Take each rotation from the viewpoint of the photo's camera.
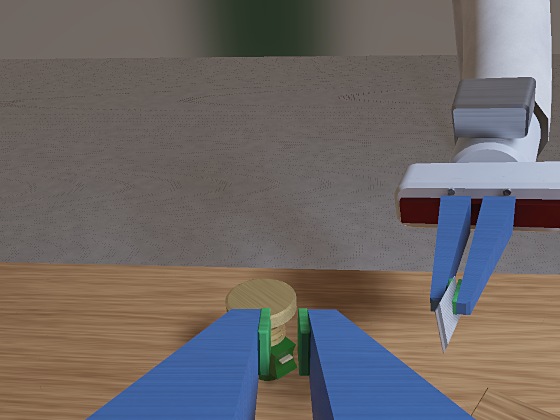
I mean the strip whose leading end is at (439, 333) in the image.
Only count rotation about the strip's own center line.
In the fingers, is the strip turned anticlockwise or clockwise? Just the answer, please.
anticlockwise
